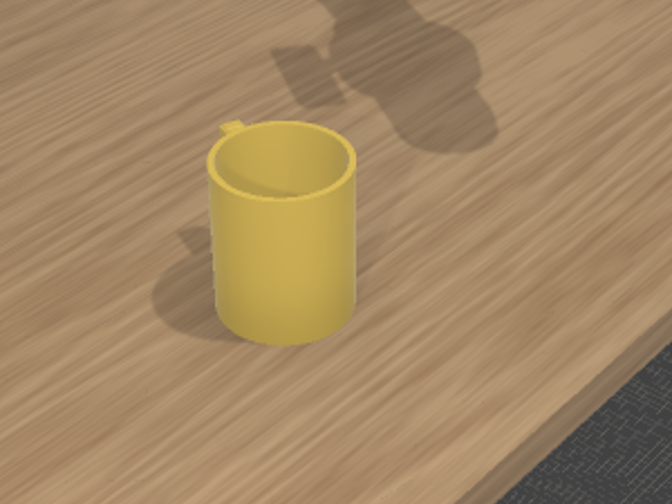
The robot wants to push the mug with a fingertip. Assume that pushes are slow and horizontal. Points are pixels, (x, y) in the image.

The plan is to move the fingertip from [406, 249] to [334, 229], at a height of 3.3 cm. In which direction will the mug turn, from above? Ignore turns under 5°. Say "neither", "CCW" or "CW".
CCW
